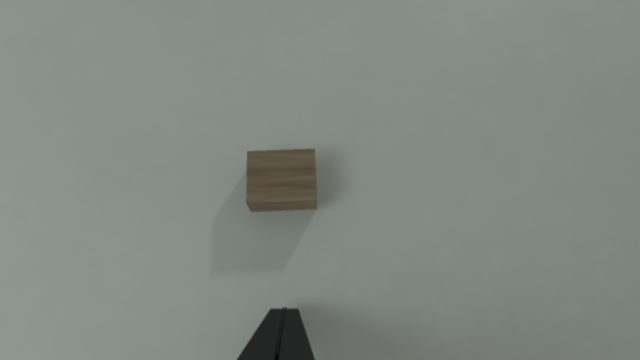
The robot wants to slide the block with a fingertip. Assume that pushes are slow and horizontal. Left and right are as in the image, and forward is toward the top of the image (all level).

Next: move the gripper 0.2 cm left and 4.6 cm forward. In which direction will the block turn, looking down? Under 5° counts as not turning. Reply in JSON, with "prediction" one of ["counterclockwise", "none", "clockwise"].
{"prediction": "none"}

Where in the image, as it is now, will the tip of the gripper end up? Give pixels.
(282, 200)

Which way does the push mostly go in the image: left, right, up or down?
up

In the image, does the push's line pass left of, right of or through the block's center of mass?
Through it

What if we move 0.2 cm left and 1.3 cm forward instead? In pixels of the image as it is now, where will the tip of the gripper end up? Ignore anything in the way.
(281, 283)
